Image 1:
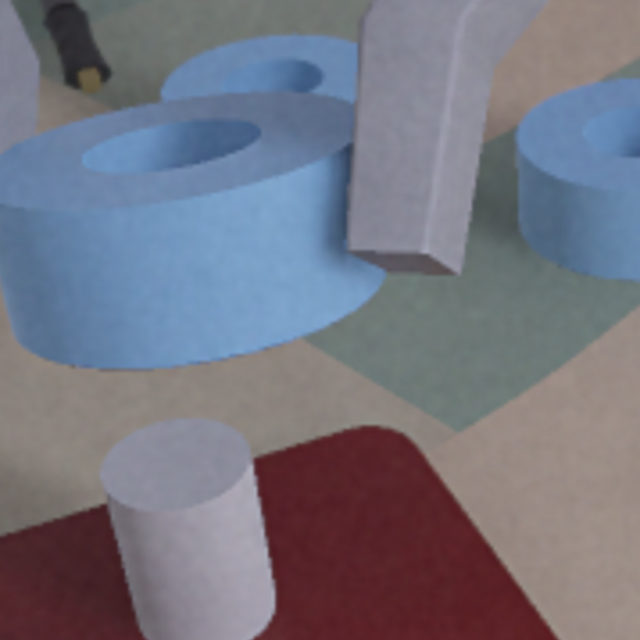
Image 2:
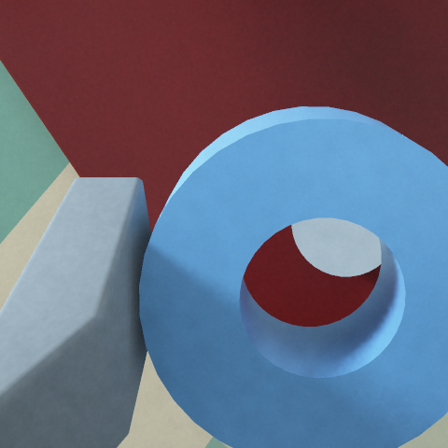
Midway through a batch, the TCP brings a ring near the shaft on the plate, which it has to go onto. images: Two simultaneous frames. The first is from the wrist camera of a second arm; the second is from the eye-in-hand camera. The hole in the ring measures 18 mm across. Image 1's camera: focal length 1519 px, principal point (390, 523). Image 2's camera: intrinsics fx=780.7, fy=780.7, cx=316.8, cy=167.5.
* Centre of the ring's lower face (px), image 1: (201, 293)
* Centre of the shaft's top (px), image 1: (175, 462)
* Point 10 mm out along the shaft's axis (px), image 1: (159, 389)
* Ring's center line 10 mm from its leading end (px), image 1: (182, 199)
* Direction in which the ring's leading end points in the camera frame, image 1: [0.12, 0.87, 0.48]
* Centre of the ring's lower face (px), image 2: (311, 259)
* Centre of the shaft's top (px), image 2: (346, 222)
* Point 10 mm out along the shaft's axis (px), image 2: (348, 225)
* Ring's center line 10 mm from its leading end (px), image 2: (318, 283)
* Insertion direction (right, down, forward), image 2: [0.00, 0.02, 1.00]
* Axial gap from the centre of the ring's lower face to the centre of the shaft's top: 20.0 mm
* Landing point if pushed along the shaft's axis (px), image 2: (312, 246)
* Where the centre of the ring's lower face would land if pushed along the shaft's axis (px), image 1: (229, 445)
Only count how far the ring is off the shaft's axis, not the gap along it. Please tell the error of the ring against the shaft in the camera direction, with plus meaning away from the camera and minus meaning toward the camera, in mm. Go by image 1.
+1.3 mm
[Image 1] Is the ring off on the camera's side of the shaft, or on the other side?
the other side
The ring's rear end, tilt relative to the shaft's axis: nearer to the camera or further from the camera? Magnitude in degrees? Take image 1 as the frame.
11° further
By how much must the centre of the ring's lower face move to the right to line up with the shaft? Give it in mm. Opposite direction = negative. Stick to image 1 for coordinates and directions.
-6.2
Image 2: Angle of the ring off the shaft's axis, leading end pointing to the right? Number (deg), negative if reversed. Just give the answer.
-5
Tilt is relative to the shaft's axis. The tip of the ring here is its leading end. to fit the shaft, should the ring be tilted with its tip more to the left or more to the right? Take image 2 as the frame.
right
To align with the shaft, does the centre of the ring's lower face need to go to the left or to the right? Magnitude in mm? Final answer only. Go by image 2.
5.1 mm right
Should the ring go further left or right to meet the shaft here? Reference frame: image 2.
right
